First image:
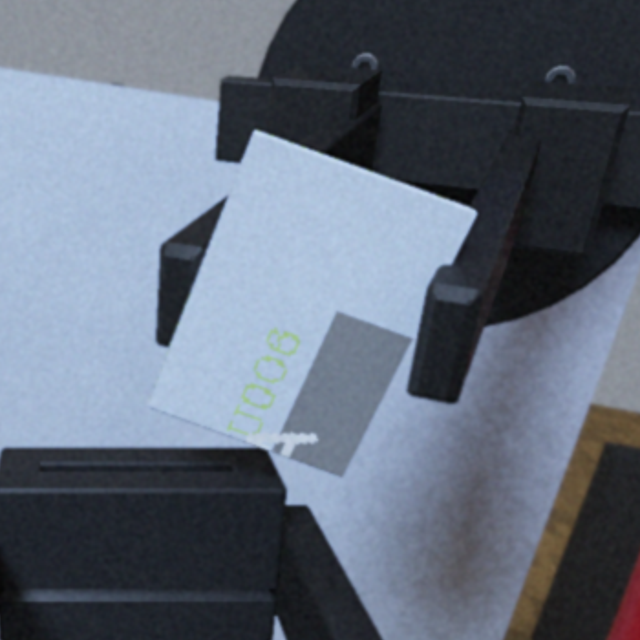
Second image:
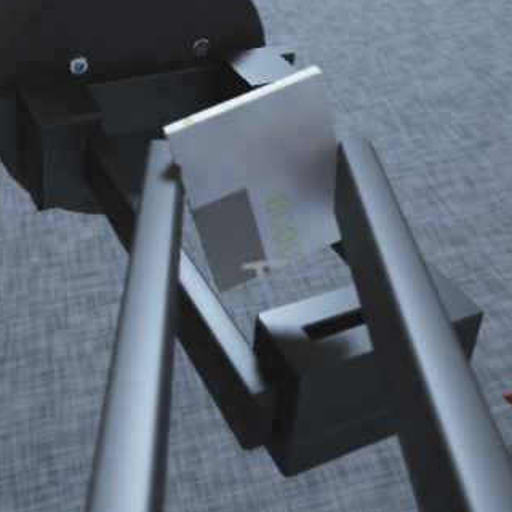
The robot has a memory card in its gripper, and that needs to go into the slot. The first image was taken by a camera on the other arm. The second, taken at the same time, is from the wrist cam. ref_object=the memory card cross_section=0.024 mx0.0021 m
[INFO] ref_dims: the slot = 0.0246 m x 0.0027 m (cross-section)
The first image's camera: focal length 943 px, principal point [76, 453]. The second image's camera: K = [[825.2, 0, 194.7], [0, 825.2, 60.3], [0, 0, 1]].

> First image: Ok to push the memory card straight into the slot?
Not yet. Swing the memory card's rear end 18.4° left, pivoting on its leading end. Twist it 7.7° counterclockwise, as seen from its rear end. Move the memory card 13 mm left and 7 mm farther from the camera. Then slide it straight in.

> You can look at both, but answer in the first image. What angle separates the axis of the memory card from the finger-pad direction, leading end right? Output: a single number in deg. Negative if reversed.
-14.1

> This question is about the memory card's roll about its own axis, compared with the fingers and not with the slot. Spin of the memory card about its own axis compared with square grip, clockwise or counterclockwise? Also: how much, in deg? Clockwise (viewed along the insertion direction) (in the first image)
19.6° counterclockwise
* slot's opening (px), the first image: [137, 466]
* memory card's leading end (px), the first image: [244, 439]
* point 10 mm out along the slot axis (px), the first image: [139, 392]
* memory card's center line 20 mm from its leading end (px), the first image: [316, 279]
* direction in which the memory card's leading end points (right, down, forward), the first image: [-0.31, 0.85, 0.42]
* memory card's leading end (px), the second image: [285, 259]
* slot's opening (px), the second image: [372, 312]
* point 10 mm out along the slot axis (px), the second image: [381, 263]
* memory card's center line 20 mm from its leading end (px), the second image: [260, 164]
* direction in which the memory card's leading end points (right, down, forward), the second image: [0.25, 0.83, 0.49]
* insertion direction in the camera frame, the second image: [-0.06, 0.90, 0.43]
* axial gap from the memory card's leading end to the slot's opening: 7 mm
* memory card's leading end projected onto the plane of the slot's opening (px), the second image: [281, 295]
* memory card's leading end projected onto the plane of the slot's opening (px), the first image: [240, 496]
